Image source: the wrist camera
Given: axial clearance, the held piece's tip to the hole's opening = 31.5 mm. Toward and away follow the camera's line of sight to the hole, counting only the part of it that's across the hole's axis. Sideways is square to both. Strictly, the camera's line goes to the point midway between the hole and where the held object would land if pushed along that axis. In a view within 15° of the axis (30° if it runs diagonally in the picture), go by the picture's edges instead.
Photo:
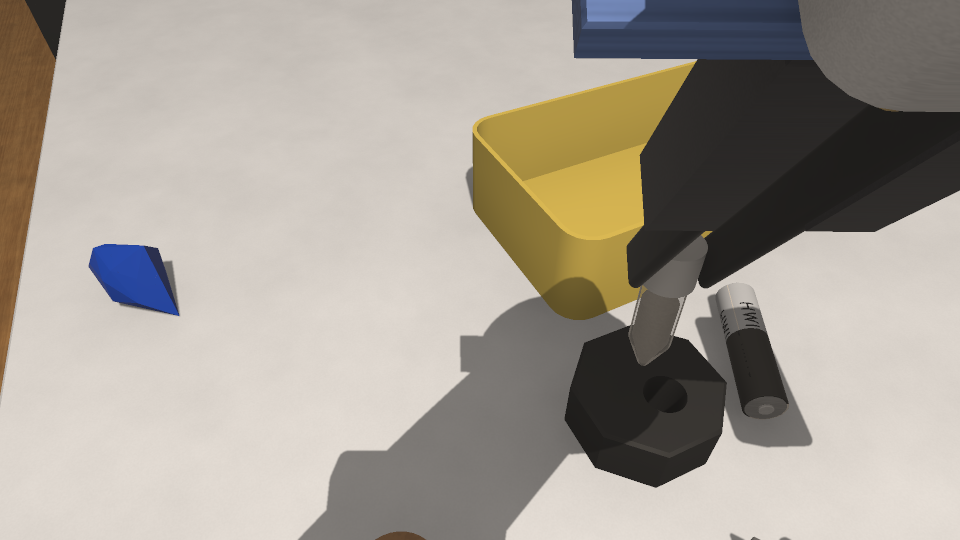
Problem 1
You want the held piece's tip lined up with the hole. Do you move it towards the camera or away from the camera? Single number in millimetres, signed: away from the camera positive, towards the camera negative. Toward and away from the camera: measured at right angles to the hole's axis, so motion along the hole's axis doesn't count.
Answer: 14.4
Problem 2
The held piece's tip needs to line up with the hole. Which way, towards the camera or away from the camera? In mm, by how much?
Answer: away, 14.4 mm
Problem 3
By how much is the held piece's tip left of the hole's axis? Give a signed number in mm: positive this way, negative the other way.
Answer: 11.2
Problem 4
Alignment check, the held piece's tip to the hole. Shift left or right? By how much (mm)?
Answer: right, 11.2 mm
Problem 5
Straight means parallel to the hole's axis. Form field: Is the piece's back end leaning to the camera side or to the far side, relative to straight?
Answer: The back end leans 2° to the far side.
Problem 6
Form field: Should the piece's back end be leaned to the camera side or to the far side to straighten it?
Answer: The back end should be leaned 2° to the camera side.
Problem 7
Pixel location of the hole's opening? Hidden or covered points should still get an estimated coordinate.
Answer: [665, 393]
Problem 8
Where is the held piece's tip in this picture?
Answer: [642, 361]
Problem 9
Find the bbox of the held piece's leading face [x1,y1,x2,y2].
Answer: [637, 357, 647, 365]
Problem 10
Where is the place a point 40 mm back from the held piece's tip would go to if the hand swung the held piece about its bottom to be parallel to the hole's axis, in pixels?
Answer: [667, 281]
